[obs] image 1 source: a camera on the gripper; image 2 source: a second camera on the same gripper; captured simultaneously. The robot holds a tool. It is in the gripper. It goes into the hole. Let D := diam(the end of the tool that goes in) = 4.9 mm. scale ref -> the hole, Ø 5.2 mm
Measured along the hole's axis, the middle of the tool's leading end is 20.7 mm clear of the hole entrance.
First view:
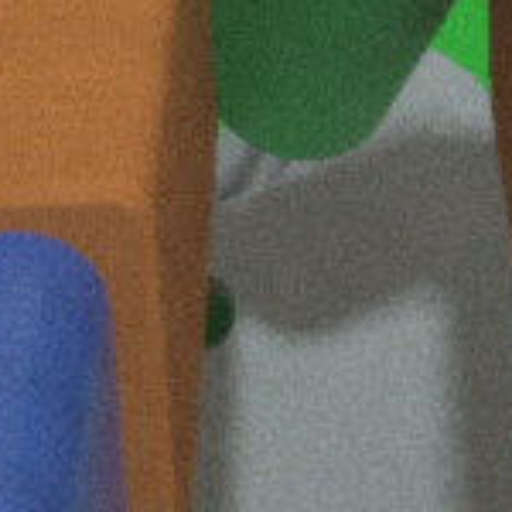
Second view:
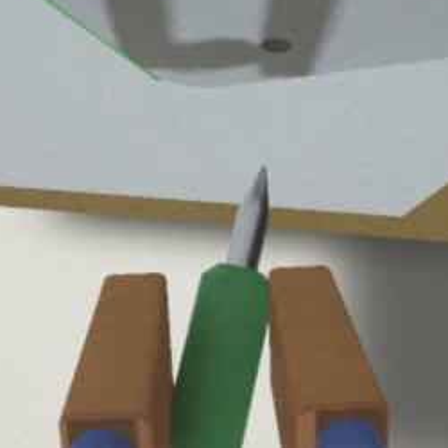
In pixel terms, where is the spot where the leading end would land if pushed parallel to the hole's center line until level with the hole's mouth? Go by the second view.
(271, 45)
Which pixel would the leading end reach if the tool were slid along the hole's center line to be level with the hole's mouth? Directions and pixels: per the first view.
(210, 311)
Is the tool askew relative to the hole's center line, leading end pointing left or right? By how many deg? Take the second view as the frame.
9° right
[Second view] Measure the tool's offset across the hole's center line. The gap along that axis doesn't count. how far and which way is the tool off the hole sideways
0.8 mm left
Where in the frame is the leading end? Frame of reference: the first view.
(225, 193)
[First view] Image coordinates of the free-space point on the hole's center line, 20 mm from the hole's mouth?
(211, 197)
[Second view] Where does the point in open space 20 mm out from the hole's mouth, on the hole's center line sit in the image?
(269, 163)
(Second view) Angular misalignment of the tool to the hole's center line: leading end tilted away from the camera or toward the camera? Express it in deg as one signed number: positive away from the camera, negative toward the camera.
-1
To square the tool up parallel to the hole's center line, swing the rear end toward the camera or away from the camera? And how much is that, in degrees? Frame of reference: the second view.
1° toward
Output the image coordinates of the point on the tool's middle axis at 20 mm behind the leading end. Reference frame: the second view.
(235, 296)
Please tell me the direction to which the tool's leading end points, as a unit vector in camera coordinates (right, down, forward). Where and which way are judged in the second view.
[0.24, -0.93, 0.28]
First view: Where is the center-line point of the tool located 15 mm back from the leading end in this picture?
(283, 84)
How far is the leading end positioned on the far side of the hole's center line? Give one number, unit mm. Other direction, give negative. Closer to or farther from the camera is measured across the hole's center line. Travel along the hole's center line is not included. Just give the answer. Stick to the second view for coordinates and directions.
-0.1
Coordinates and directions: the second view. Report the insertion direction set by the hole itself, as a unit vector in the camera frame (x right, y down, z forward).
[0.08, -0.95, 0.31]
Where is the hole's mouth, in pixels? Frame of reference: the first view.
(198, 310)
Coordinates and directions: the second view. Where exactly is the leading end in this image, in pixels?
(264, 166)
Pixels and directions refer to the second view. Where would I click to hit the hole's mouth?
(276, 45)
